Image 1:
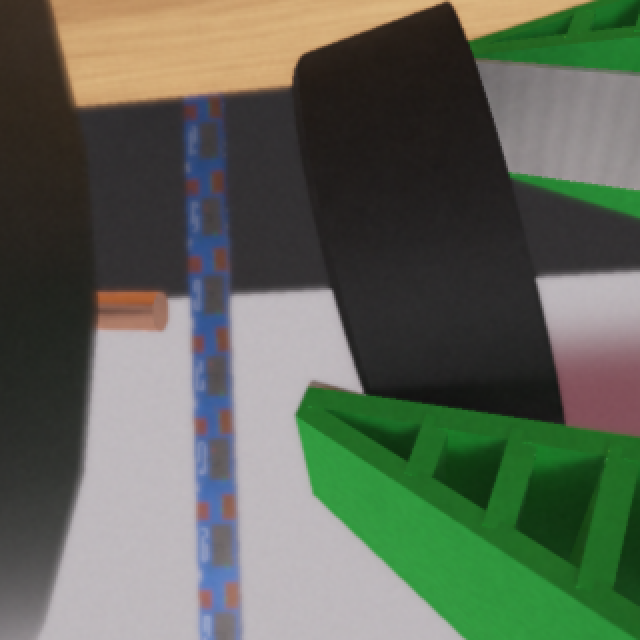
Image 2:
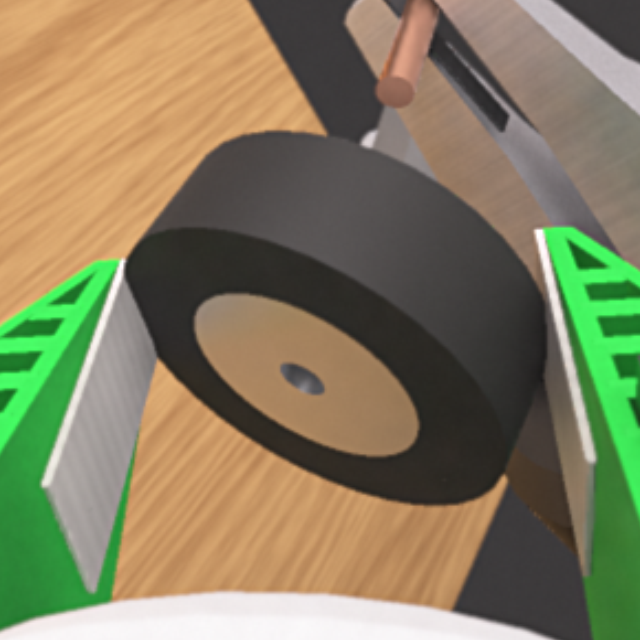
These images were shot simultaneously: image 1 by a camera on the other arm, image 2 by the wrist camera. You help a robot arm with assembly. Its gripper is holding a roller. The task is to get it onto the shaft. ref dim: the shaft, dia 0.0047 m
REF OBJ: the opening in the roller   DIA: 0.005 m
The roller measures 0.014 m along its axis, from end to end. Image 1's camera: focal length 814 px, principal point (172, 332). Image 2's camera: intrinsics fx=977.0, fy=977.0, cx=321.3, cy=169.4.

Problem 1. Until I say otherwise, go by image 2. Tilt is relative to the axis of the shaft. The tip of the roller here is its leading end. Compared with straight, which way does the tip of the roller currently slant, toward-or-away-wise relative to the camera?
Toward the camera

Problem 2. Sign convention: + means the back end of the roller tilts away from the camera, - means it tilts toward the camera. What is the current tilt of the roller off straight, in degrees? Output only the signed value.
+11

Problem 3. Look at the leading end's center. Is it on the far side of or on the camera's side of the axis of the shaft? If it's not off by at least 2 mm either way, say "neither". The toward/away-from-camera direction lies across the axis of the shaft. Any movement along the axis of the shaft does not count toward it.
far side

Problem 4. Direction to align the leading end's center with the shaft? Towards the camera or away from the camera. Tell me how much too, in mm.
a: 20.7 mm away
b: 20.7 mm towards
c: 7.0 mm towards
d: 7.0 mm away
c

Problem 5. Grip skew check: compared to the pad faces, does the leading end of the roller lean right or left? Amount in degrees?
right, 26°

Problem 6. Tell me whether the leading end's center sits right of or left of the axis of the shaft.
right

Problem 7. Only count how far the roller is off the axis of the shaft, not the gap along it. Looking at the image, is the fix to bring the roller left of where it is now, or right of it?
The fix is to bring it left.

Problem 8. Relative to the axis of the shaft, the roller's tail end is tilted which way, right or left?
left

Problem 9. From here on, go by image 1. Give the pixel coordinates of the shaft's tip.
(161, 311)

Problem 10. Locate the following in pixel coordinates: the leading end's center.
(356, 268)

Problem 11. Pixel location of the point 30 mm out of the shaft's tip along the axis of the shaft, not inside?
(427, 315)

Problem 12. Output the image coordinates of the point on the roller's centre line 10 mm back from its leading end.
(460, 240)

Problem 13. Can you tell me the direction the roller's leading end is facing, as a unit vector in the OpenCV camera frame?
[-0.91, 0.24, 0.33]

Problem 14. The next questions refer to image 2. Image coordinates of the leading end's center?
(362, 275)

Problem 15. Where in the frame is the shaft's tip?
(395, 92)

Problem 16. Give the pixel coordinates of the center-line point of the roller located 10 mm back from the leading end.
(319, 348)

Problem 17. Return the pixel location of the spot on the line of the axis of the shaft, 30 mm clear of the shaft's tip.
(339, 265)

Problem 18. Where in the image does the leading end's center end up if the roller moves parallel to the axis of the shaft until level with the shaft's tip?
(401, 141)

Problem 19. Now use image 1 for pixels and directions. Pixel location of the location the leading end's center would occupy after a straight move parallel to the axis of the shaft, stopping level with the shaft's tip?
(139, 270)

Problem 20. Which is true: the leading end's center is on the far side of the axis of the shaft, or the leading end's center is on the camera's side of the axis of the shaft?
camera's side
